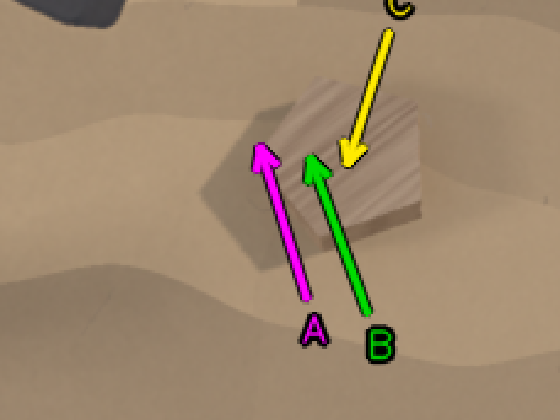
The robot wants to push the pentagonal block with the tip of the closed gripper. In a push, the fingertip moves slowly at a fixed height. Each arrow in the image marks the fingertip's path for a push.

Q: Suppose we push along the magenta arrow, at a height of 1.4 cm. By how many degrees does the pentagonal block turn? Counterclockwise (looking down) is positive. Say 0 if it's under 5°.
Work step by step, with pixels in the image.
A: The push goes from [306, 297] to [260, 148].
In the image, it goes mostly up.
The center of mass is at [347, 162]. Projected to the push's height, it's at [346, 157].
The push's line passes left of the center of mass.
Pushing up, left of the center of mass, turns it clockwise.
Answer: -15
